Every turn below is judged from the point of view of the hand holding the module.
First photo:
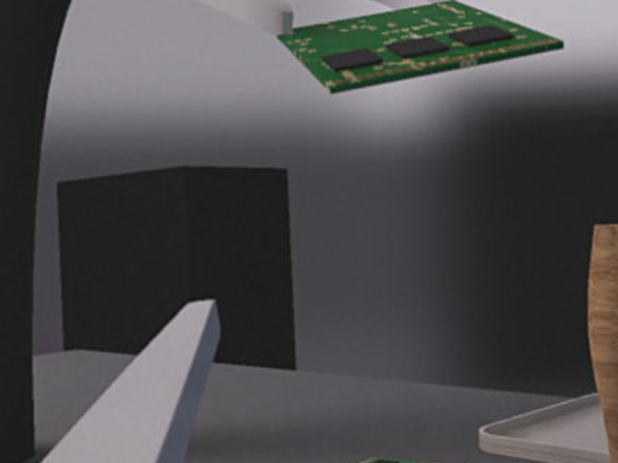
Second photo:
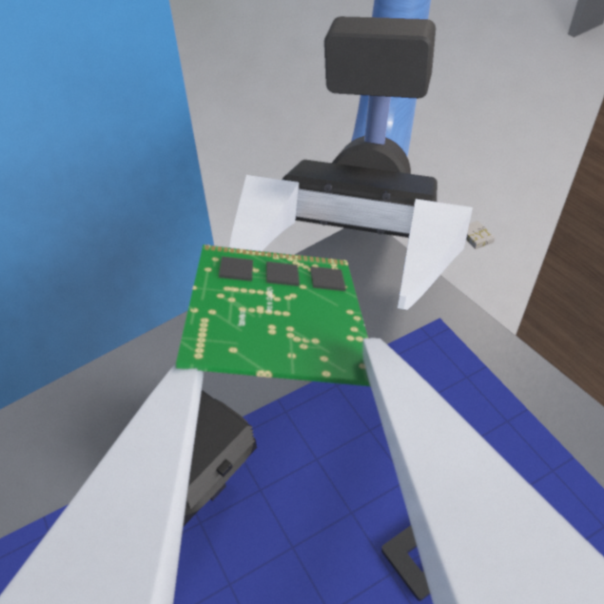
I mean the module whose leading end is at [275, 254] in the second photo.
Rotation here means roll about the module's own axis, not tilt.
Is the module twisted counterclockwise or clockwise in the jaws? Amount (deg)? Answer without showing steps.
11° clockwise
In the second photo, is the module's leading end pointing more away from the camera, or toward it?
Away
